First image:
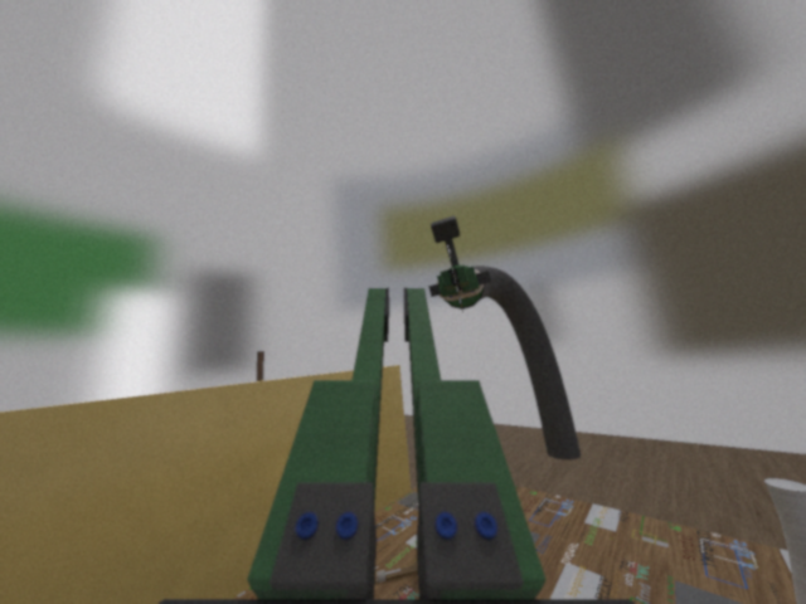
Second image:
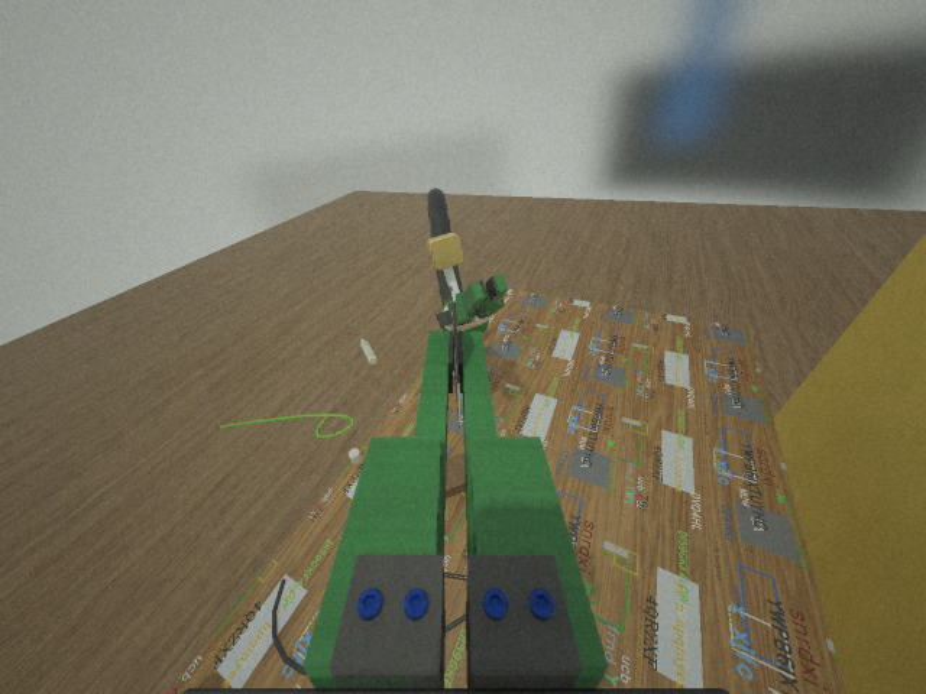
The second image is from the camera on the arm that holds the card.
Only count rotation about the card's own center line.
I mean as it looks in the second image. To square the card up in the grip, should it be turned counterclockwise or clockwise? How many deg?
Clockwise, 3 degrees
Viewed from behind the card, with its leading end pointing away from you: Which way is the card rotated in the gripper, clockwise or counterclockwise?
Counterclockwise
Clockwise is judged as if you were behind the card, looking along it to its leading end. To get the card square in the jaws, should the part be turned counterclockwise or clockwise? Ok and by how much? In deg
Clockwise, 3 degrees
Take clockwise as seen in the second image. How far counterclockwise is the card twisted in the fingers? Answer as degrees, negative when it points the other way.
3
